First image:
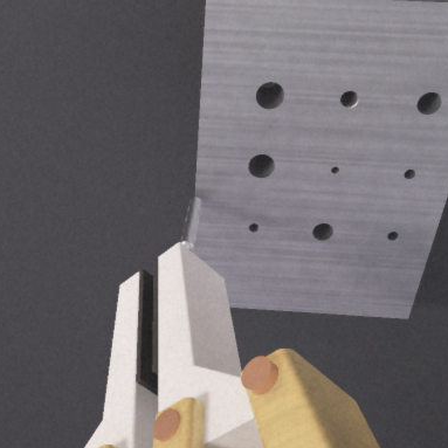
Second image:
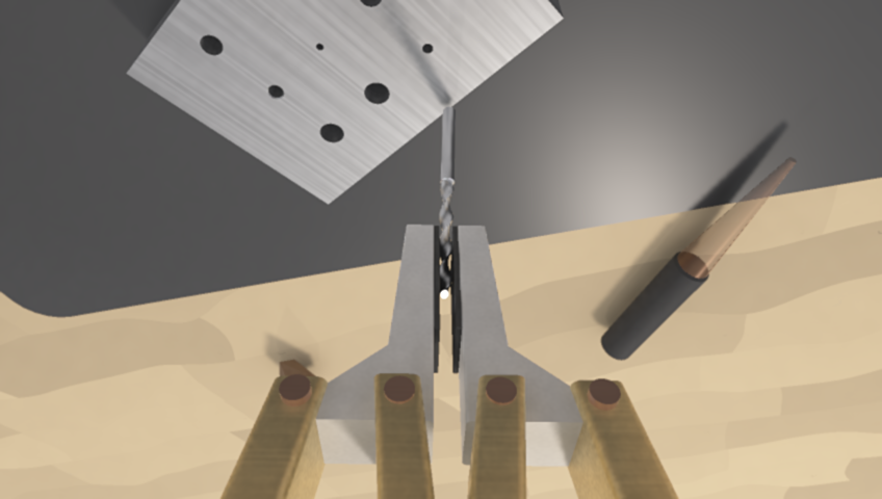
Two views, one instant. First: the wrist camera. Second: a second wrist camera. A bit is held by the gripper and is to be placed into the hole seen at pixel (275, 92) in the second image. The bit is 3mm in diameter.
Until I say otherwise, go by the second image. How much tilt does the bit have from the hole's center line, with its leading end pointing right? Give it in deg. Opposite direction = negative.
0
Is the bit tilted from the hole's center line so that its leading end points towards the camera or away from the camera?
Towards
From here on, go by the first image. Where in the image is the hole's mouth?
(349, 99)
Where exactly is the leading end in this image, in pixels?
(196, 202)
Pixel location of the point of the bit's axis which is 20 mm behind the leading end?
(187, 241)
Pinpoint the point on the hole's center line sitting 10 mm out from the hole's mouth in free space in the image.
(356, 118)
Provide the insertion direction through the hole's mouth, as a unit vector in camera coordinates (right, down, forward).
[0.08, -0.60, 0.79]
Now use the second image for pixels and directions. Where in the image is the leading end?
(449, 110)
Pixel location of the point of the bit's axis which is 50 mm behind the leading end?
(444, 289)
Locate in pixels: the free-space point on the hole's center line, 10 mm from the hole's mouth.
(267, 117)
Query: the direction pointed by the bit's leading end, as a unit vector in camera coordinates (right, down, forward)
[0.03, -0.82, 0.58]
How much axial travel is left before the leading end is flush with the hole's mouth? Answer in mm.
1.6 mm
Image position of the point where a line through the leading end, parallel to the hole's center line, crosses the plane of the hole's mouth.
(449, 106)
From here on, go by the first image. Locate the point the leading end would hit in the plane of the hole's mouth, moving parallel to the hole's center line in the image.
(196, 199)
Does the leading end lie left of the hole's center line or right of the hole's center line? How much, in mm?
Left, 36.4 mm
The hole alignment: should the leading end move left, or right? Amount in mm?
Right, 36.4 mm
